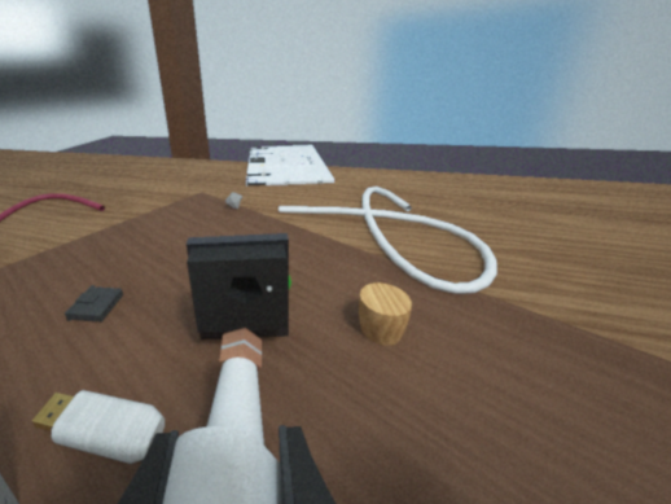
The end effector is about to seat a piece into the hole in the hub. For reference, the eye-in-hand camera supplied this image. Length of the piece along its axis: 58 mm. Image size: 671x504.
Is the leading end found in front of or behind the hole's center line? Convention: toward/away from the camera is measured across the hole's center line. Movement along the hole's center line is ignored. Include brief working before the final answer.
Leading end at (241, 340), hole at (245, 289)
Gap along the axis ≈ 24.2 mm
Pushed straight in, it lands at (243, 297)
Its miss has a component of 7.8 px away from the viewer
Scale that way ≈ 1.78 px/mm
Offset = 7.8 / 1.78 = 4.4 mm
So: behind

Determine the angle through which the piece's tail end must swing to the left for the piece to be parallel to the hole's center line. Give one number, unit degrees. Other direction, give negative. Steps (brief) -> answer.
Leading end at (241, 340)
30 mm back along its center line: (234, 430)
If it were straight, that would be at (238, 424)
The difference has a component of 3.4 px to the left
At about 3.4 px/mm, that's 3.4 / 3.4 = 1.0 mm
Its tail end leans asin(1.0 / 30) = 2° that way, so its leading end points to the right
So: -2

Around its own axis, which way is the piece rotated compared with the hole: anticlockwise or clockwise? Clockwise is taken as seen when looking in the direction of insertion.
anticlockwise

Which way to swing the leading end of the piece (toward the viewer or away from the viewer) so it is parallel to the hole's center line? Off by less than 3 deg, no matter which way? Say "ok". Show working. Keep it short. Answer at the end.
If it were straight, the piece would be seen about 48° from end-on
It's seen about 54° from end-on
Its tail end leans 54 - 48 = 6° away from the viewer, so its leading end points toward the viewer
So: away
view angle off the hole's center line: 39 deg
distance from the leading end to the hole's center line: 4.4 mm
